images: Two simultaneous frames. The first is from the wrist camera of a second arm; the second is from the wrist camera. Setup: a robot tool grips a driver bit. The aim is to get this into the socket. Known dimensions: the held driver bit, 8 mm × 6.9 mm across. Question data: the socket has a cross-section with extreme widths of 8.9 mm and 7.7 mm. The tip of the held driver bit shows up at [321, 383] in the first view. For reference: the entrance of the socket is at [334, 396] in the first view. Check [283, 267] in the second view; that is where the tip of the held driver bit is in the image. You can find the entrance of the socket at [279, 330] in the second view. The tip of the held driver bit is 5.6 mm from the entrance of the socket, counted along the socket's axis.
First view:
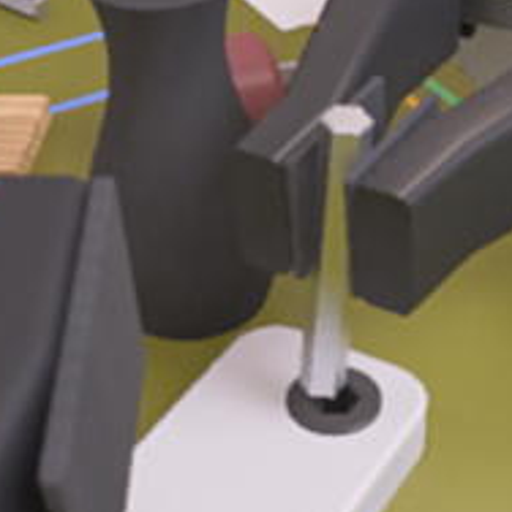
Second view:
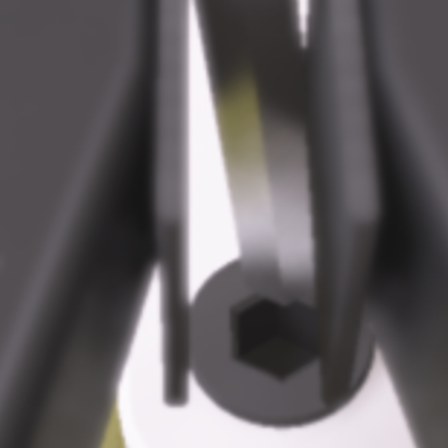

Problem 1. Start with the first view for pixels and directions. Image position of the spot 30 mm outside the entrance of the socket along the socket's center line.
[332, 266]

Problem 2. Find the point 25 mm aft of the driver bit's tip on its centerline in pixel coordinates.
[332, 273]

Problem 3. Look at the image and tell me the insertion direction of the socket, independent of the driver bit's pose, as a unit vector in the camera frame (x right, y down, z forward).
[0.01, 0.77, 0.64]

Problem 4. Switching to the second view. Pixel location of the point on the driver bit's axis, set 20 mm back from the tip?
[267, 149]

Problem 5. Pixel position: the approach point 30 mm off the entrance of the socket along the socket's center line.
[281, 142]

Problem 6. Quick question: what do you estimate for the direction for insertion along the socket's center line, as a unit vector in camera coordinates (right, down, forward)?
[0.04, 0.65, 0.76]

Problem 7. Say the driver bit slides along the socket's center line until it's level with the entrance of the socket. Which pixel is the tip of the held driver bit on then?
[283, 298]

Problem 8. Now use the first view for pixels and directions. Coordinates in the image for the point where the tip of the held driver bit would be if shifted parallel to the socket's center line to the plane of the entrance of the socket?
[322, 406]

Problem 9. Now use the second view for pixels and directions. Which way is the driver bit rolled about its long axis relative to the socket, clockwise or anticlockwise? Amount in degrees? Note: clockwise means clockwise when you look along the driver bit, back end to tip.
1 degree clockwise

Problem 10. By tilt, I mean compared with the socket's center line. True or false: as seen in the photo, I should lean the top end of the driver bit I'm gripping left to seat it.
False

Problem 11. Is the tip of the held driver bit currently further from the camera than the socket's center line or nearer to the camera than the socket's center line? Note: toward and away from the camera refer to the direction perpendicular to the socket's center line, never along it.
further

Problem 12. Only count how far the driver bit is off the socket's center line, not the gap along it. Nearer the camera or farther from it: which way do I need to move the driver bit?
Nearer the camera.

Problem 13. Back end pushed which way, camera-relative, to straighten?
Away from the camera.
